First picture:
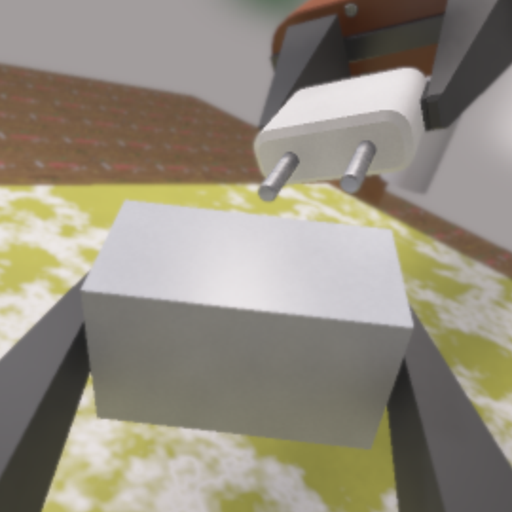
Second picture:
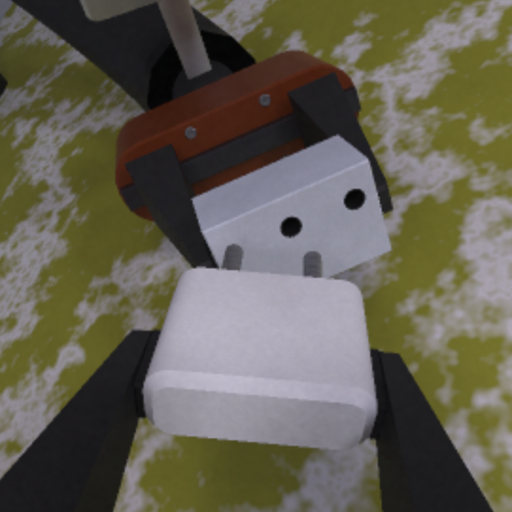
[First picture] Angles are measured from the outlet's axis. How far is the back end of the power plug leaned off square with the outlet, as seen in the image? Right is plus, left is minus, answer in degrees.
17°
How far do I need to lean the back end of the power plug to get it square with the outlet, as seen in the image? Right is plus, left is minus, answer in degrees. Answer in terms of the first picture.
-17°
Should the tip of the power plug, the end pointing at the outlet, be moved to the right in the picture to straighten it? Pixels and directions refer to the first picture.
Yes
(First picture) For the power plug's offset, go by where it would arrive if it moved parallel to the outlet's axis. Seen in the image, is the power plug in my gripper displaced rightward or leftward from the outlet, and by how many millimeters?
Rightward, 18 mm
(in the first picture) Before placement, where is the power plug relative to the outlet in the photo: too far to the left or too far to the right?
It's too far to the right.
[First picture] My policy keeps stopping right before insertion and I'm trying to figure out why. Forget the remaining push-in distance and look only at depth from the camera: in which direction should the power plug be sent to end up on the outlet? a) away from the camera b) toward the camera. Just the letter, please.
a
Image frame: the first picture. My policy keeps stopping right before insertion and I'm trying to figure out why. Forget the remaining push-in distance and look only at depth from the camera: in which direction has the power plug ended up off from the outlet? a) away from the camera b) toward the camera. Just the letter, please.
b
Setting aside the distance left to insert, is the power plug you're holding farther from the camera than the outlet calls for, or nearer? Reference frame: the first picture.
Nearer
